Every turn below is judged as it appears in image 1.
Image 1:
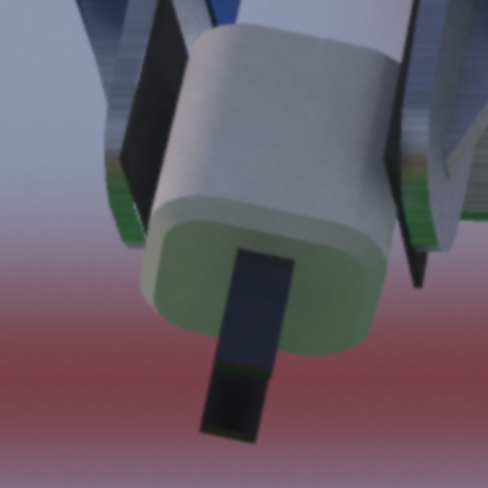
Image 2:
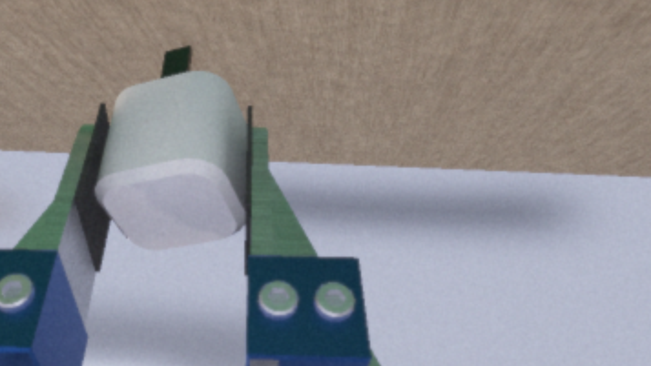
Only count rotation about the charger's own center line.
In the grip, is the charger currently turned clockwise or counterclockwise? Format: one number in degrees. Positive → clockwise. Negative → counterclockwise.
18
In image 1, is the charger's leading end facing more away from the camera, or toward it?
Toward
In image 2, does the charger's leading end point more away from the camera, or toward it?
Away
